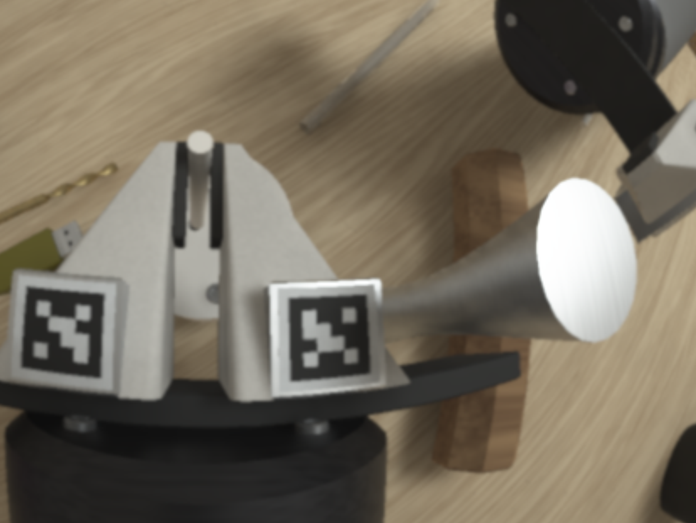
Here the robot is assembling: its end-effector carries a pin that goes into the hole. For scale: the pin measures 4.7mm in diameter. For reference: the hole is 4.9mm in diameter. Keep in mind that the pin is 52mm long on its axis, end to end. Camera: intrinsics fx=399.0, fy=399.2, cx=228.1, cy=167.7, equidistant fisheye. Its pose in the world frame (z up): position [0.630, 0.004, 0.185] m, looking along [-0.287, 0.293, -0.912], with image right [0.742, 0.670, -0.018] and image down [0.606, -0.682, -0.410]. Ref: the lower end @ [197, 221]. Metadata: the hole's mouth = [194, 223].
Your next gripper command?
Swing the pin's rear end 5.3° left, pivoting on its lower end. Shift the pin 1.2 mm left and 3.4 mm farther from the camera. Then push it straight in.

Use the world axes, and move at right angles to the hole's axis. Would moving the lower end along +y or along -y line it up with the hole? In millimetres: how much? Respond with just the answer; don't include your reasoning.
+y, 0.6 mm

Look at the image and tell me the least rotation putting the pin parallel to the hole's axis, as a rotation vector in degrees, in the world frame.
[4, -4, 0]

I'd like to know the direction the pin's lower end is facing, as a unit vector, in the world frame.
[-0.07, -0.07, -1.00]

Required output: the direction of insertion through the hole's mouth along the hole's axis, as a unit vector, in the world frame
[0.00, 0.00, -1.00]

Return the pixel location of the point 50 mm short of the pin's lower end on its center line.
[200, 146]

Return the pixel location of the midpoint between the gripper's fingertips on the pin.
[199, 150]

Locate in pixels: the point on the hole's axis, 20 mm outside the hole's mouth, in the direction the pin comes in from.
[187, 204]

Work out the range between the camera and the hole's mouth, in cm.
13.6 cm

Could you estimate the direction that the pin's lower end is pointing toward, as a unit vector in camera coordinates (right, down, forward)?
[-0.08, 0.41, 0.91]

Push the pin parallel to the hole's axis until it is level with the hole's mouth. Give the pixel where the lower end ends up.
[201, 231]

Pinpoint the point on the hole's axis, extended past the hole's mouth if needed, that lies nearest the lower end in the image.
[190, 212]

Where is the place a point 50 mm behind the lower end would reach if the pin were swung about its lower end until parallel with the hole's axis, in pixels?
[174, 146]
